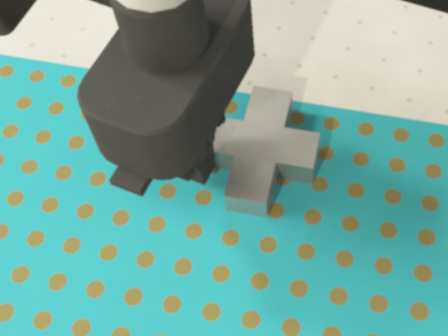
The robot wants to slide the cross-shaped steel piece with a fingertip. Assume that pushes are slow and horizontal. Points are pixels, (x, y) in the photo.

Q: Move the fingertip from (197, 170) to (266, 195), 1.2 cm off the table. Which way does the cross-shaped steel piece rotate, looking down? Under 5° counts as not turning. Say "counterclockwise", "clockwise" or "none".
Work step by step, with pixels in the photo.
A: In the photo, it goes mostly right.
The center of mass is at (260, 149).
The push's line passes below the center of mass.
Pushing right, below the center of mass, turns it counterclockwise.
Answer: counterclockwise
